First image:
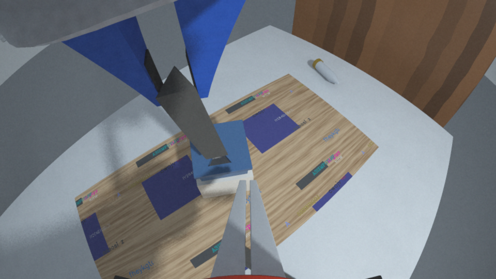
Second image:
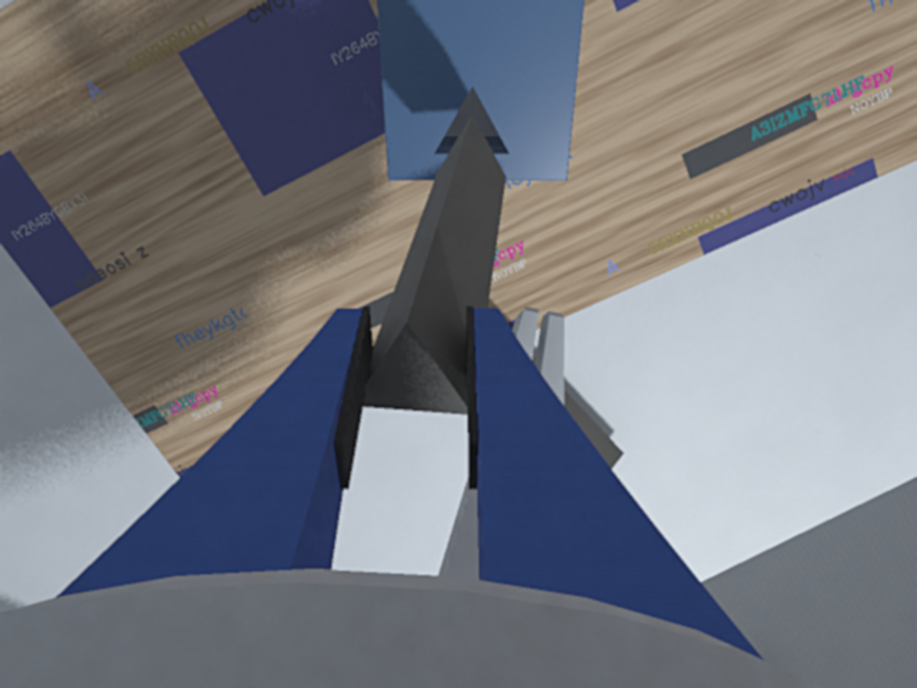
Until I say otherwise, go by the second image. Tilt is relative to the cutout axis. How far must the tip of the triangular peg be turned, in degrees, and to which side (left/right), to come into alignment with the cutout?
6 degrees, left

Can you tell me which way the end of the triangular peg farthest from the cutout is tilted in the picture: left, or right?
Left
